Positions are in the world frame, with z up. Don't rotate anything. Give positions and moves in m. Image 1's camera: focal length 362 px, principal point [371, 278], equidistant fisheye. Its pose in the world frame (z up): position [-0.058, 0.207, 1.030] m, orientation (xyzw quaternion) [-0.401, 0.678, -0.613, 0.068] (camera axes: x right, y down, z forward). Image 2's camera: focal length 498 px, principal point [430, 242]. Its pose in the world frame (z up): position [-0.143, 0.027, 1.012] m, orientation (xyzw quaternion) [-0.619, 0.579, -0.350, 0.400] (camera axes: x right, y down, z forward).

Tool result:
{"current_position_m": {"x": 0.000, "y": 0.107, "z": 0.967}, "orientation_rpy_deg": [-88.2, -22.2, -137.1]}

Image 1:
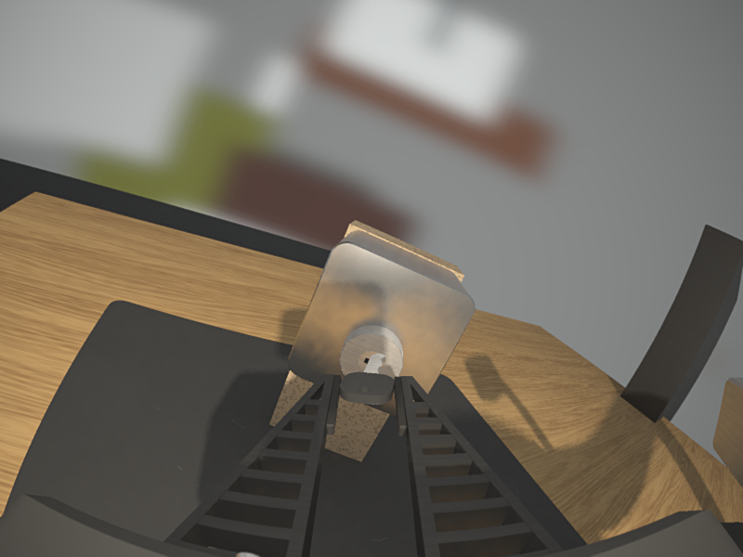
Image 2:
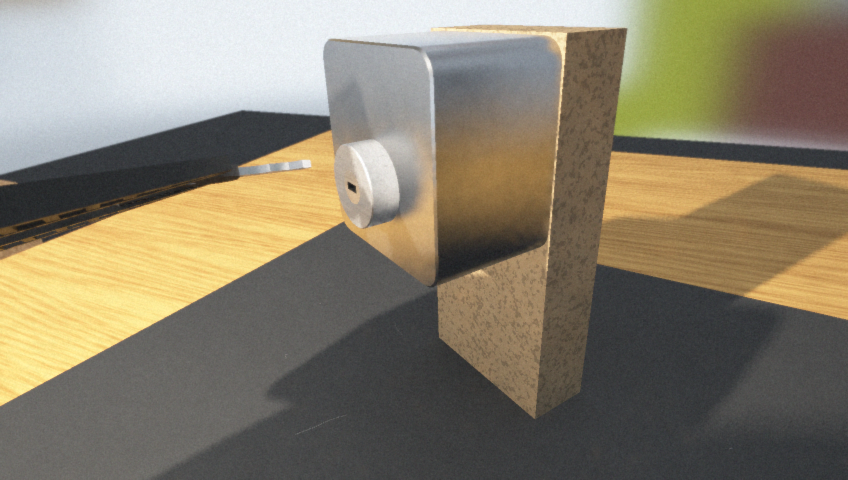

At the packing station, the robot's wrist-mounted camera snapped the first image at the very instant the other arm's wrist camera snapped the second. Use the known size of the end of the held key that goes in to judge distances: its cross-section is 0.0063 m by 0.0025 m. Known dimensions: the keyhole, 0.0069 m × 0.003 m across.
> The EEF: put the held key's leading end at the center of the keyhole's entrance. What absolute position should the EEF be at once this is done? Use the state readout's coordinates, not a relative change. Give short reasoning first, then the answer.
Now at {"x": 0.000, "y": 0.107, "z": 0.967}
Move by {"x": 0.009, "y": -0.011, "z": -0.011}
x: 0.000 + 0.009 = 0.009
y: 0.107 - 0.011 = 0.096
z: 0.967 - 0.011 = 0.956
Final answer: {"x": 0.009, "y": 0.096, "z": 0.956}
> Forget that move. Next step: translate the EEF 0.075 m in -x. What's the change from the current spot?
{"x": -0.075, "y": 0.000, "z": 0.000}
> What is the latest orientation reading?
[-88.2, -22.2, -137.1]
